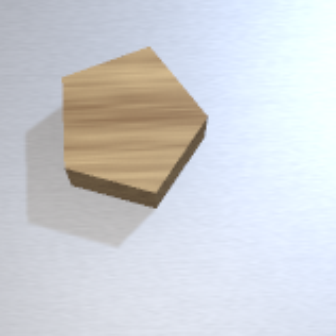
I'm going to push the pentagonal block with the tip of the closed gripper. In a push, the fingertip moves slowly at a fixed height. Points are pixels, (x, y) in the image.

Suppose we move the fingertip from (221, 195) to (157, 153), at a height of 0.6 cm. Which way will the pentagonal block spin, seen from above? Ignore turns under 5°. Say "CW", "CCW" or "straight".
straight
